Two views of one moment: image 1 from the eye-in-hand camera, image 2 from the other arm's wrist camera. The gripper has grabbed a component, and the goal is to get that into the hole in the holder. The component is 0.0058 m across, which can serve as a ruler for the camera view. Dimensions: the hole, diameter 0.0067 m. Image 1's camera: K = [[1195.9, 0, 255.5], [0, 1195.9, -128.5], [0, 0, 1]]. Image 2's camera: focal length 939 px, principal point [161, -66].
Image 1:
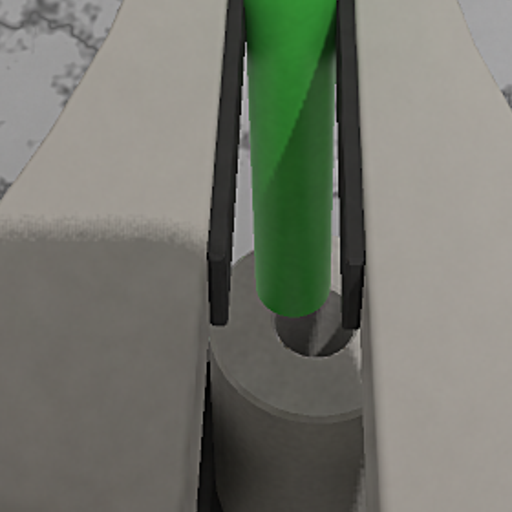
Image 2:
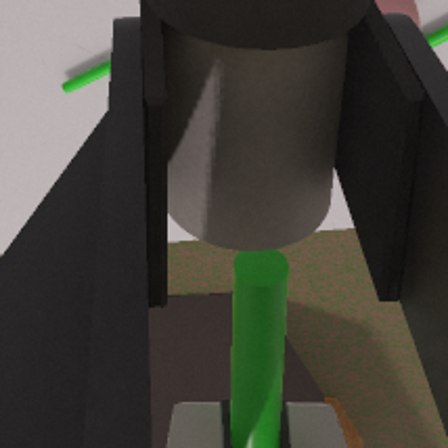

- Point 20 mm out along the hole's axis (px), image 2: [237, 326]
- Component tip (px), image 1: [293, 283]

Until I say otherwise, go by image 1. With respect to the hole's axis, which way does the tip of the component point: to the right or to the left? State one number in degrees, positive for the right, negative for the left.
1

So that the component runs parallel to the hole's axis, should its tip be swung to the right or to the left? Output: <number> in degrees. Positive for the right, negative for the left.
-1
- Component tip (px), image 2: [261, 265]
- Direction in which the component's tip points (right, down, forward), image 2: [-0.02, -0.90, -0.44]
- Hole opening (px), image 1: [314, 318]

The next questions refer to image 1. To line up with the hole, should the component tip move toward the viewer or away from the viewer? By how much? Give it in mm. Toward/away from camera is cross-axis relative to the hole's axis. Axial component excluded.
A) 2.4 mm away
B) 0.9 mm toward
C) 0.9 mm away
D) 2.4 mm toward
A
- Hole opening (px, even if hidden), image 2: [244, 190]

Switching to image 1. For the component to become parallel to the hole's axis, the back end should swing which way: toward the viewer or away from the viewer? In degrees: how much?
Away, 1 degree

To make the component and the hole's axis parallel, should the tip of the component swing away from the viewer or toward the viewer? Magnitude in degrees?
Toward, 1 degree
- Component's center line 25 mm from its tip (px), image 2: [255, 424]
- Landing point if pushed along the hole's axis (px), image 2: [265, 206]
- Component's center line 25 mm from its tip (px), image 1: [291, 52]
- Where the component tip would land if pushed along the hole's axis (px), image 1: [291, 344]

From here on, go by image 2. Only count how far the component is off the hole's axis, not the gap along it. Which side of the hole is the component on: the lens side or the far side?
the lens side

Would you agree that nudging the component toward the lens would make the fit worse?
Yes
